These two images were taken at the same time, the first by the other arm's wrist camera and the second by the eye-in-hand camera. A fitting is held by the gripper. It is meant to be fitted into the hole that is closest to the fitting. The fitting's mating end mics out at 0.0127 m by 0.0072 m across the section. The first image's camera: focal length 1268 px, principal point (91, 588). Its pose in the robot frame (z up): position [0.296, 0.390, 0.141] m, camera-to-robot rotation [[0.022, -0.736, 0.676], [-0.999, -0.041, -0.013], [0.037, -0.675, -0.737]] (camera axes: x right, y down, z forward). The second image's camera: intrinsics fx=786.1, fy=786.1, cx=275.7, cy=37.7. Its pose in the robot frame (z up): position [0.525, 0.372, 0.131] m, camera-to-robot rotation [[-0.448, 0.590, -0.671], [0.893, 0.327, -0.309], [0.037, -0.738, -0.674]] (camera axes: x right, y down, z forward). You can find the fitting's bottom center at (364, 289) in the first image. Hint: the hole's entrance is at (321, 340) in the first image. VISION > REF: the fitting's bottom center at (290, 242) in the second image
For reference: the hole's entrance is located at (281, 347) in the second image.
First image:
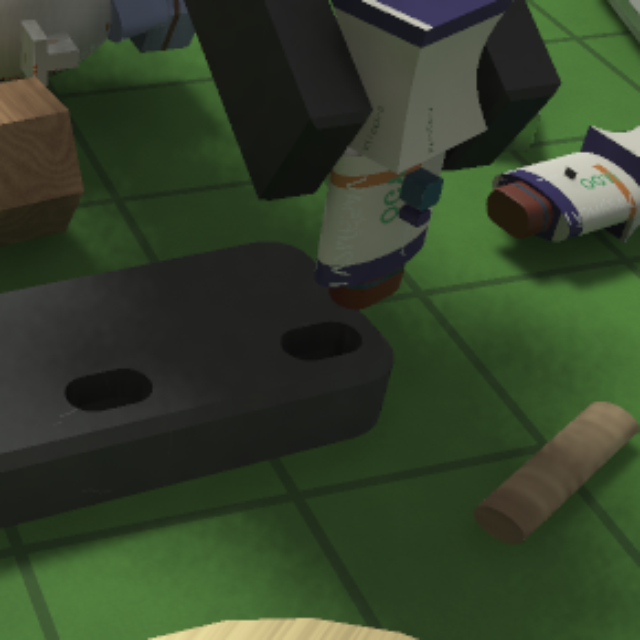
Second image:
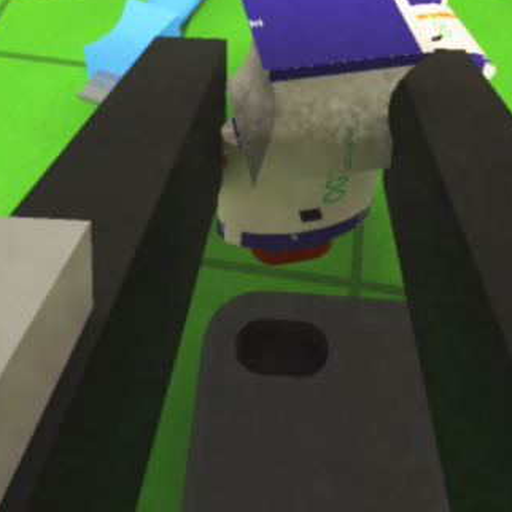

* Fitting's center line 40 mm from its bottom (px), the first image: (413, 32)
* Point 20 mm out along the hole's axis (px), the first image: (343, 235)
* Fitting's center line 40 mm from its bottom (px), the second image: (321, 46)
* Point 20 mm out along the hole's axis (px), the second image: (288, 278)
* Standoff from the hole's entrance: 15.6 mm
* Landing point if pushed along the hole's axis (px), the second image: (285, 296)
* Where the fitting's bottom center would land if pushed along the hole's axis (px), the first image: (345, 371)
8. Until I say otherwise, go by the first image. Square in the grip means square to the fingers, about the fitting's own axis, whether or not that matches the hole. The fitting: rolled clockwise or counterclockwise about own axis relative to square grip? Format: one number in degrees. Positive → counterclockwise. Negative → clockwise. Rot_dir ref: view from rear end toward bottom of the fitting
17
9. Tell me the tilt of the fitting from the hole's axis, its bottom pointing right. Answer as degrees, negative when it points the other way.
2
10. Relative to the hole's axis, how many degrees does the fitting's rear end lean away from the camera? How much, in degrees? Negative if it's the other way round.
-1
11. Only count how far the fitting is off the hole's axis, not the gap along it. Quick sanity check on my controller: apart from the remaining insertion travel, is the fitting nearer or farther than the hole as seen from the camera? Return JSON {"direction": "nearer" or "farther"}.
{"direction": "nearer"}
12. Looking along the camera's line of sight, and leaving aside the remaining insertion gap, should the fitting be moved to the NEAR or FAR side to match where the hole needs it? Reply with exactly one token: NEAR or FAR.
FAR
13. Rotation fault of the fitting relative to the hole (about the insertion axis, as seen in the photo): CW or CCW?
CCW
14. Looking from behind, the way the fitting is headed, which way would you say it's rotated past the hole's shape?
Counterclockwise.
